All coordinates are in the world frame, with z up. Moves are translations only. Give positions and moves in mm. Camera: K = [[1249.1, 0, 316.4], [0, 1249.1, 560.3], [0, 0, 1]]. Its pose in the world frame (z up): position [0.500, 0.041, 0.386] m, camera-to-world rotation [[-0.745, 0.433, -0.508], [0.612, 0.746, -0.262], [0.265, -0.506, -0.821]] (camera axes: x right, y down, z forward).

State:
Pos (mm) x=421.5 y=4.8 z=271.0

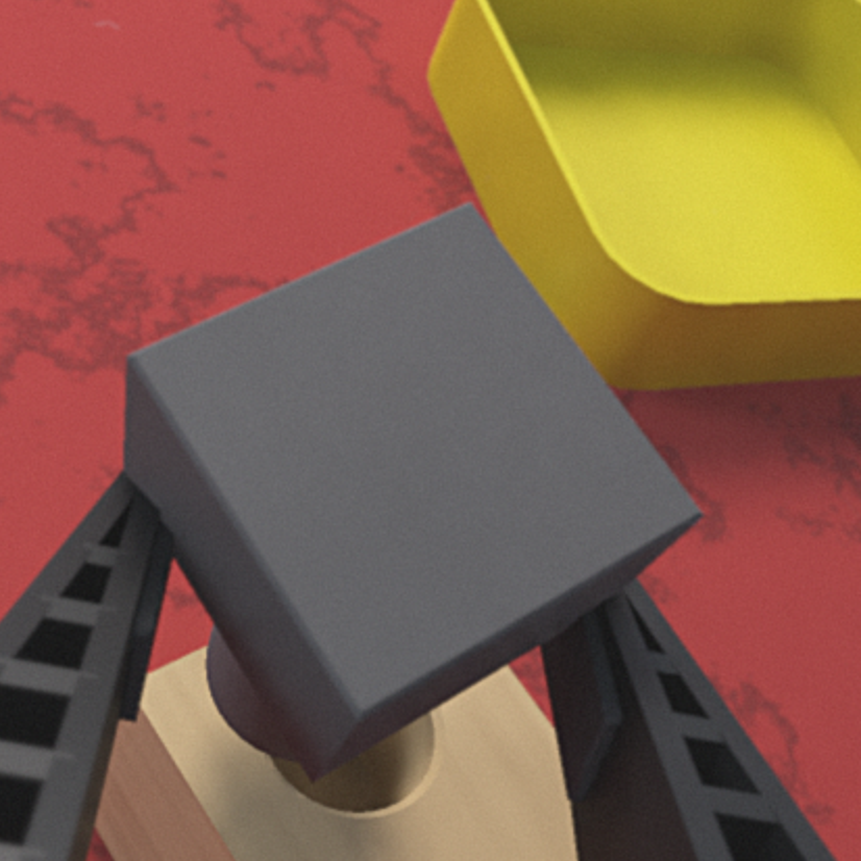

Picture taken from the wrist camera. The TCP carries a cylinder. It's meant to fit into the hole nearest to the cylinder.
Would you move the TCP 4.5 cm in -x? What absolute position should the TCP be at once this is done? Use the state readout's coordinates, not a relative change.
x=376.5 y=4.8 z=271.0

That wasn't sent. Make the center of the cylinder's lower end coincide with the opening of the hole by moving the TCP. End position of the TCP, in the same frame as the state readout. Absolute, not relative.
x=413.2 y=12.7 z=256.3
